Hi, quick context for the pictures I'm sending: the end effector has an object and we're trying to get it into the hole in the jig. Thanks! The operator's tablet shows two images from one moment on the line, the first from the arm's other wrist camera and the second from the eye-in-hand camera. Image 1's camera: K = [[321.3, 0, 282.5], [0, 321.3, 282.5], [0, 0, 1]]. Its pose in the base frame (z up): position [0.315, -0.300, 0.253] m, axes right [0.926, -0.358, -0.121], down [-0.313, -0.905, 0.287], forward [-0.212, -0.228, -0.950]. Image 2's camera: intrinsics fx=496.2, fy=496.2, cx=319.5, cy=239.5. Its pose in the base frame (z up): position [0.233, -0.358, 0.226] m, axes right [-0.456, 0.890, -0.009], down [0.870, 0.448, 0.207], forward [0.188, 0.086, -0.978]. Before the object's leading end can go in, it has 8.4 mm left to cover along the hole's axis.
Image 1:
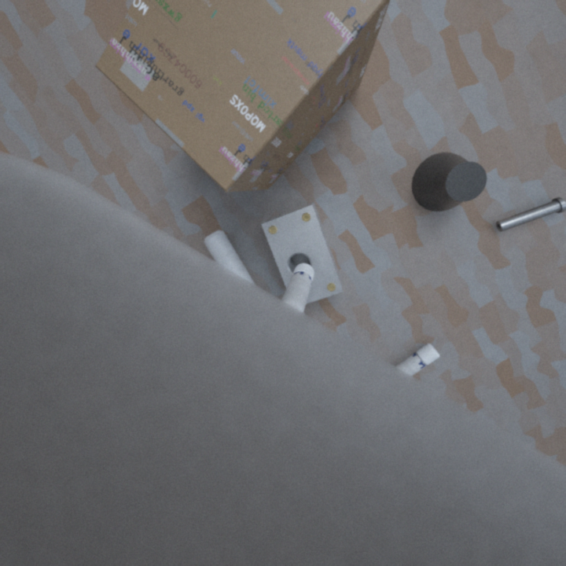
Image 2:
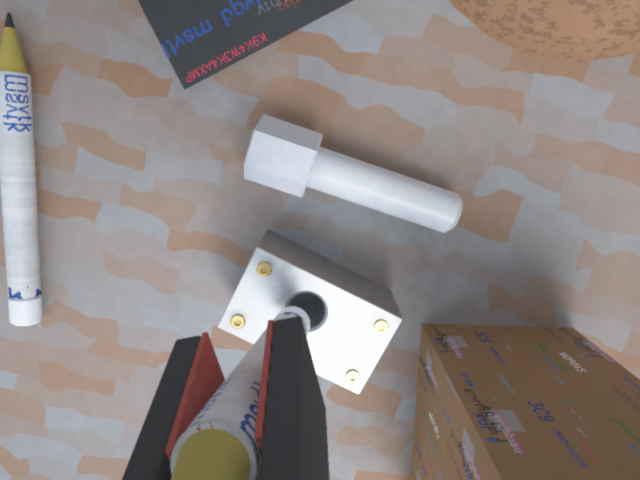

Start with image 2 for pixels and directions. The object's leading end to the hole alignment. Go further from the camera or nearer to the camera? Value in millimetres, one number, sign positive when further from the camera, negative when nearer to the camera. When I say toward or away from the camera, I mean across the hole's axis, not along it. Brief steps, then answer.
Image 2: leading end at (292, 323), hole at (306, 311)
Image 1: leading end at (304, 272), hole at (299, 264)
Let g be the gap along the axis, d the offset away from image 2's camera, and s the offset to the right in image 2
s ≈ -3.8 mm
In image 2 it looks 4.1 mm out along the axis: 0.35 g + 0.94 d + 0.03 s = 4.1
In image 1 it looks 3.0 mm out along the axis: 0.24 g - 0.81 d - 0.54 s = 3.0
Solving: g = 8.5 mm, d = 1.3 mm
=> -1.3
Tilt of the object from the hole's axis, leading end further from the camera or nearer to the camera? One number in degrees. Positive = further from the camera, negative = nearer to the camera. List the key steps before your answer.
If it were straight, the object would be seen about 22° from end-on
It's seen about 13° from end-on
Its rear end leans 22 - 13 = 9° nearer to the camera, so its leading end points further from the camera
=> 9
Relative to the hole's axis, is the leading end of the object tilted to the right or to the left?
right
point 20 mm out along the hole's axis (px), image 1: (296, 273)
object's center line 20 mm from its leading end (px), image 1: (298, 288)
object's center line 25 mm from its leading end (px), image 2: (282, 341)
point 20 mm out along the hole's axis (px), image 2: (303, 335)
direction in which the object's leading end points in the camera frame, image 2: [0.05, -0.03, 1.00]
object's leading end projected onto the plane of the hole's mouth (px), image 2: (294, 314)
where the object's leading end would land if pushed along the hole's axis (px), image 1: (305, 268)
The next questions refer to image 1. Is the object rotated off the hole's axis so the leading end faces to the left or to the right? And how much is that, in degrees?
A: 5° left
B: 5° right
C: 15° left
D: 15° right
B
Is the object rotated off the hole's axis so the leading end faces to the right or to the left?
right
